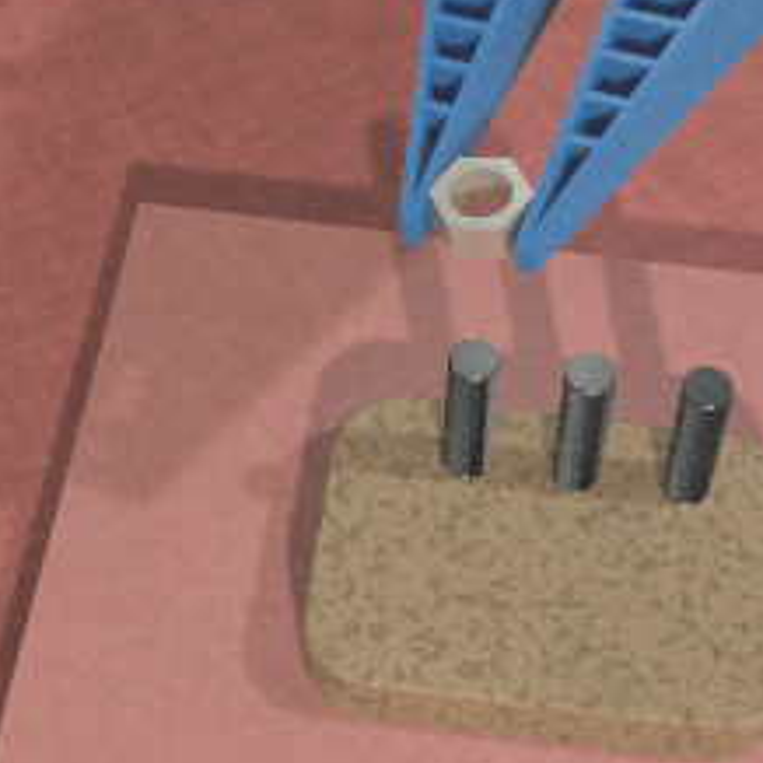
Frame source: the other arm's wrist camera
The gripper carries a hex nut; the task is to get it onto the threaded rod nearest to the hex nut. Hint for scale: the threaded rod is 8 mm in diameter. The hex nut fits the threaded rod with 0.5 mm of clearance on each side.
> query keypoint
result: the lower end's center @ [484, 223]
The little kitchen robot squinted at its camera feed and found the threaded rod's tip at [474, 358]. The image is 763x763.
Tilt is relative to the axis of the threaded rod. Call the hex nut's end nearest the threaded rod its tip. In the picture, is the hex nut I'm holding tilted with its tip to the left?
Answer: No
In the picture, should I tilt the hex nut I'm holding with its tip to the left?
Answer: Yes
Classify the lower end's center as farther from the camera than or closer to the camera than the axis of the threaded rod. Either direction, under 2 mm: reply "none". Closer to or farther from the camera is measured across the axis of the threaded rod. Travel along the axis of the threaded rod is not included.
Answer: Farther
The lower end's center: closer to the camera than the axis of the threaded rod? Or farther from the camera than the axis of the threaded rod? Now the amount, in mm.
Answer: 3 mm farther
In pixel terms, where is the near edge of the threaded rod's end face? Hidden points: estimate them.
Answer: [472, 379]
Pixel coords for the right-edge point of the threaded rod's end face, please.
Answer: [499, 361]
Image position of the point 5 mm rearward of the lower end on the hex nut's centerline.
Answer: [481, 200]
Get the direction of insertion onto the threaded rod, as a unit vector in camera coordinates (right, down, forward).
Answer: [-0.04, 0.63, 0.77]
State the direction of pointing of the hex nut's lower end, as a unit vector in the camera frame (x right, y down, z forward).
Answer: [0.09, 0.63, 0.77]
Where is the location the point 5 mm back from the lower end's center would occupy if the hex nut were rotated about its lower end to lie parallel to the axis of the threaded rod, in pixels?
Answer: [486, 200]
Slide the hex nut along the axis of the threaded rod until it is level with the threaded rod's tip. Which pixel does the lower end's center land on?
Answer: [473, 344]
